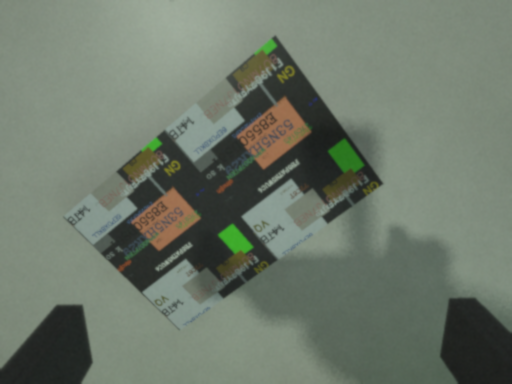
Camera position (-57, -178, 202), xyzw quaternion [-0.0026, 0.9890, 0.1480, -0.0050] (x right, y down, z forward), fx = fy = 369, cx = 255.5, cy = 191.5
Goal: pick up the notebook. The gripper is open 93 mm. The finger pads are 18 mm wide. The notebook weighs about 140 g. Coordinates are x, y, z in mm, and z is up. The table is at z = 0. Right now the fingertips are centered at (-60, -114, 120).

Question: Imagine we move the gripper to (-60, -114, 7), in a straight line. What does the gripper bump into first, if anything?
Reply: The notebook

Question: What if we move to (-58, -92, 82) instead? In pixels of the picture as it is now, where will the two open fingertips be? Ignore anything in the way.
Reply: (131, 317) and (377, 313)

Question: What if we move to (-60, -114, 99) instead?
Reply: (117, 289) and (410, 284)

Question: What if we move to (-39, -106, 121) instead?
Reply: (9, 362) and (361, 356)

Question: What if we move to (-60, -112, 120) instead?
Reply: (90, 340) and (441, 334)

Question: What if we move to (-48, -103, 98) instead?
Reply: (81, 318) and (365, 313)

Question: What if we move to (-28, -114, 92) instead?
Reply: (26, 277) and (304, 273)
